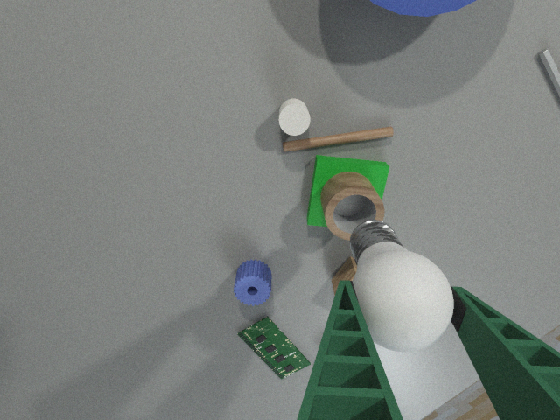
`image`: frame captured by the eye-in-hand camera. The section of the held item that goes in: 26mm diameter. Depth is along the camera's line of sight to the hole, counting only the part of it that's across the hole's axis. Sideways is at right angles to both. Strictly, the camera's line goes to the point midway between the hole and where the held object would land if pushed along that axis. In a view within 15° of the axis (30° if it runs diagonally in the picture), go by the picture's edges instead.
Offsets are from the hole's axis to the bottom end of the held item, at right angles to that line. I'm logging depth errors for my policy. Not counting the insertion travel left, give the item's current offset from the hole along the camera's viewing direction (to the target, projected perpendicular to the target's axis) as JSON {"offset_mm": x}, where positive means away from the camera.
{"offset_mm": 4.3}

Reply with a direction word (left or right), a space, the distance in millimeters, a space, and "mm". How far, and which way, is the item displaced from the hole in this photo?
right 3.3 mm

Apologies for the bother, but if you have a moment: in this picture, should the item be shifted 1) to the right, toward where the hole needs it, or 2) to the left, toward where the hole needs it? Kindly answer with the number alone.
2

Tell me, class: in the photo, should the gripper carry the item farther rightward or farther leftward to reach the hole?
It should carry it farther leftward.
